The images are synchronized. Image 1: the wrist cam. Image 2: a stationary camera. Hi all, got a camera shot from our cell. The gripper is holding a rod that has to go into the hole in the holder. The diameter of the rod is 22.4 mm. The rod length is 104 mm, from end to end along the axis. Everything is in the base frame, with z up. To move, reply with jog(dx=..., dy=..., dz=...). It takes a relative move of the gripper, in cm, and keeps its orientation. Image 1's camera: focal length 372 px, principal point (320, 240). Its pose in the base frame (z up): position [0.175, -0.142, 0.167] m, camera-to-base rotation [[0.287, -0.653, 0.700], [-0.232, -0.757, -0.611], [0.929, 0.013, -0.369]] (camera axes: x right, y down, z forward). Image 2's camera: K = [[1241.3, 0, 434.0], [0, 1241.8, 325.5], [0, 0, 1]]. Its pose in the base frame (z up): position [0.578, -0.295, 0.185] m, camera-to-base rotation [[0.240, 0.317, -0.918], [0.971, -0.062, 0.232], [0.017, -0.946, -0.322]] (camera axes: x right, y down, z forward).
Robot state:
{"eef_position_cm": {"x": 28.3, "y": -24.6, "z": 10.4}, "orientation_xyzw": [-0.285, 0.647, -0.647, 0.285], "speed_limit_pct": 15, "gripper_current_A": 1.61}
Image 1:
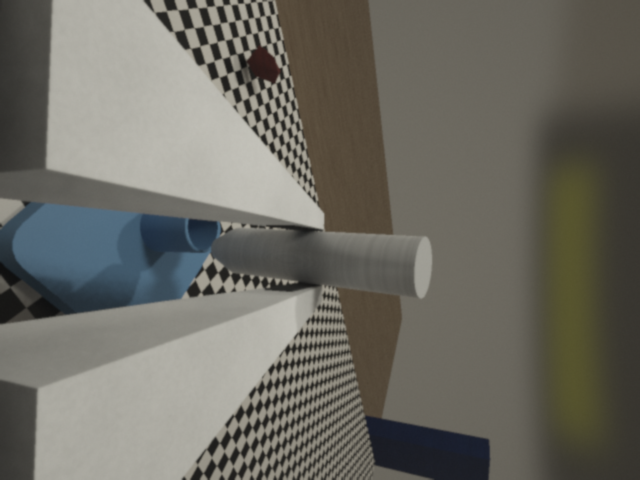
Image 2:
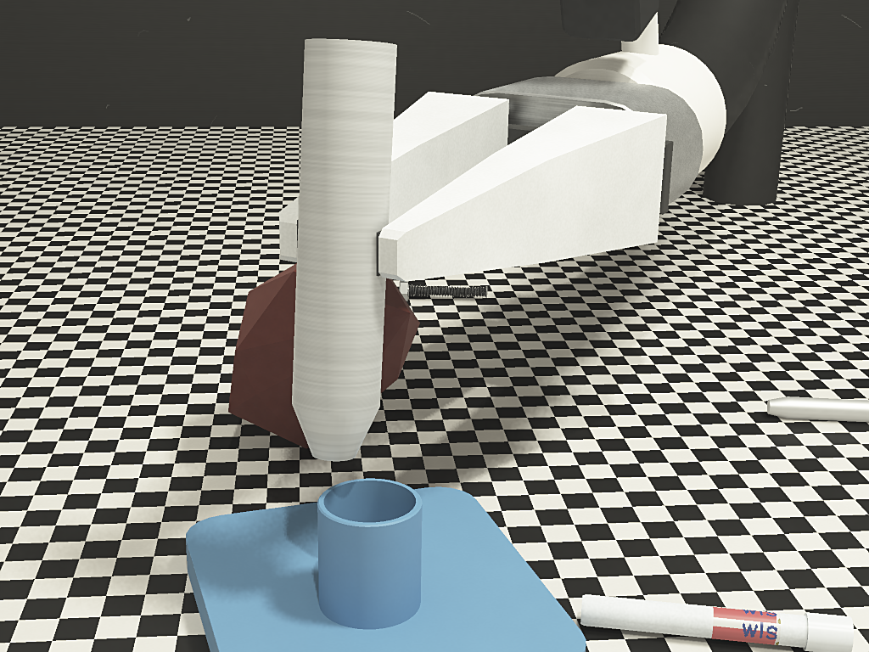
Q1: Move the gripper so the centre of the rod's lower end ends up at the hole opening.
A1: jog(dx=0.7, dy=0.8, dz=-1.0)
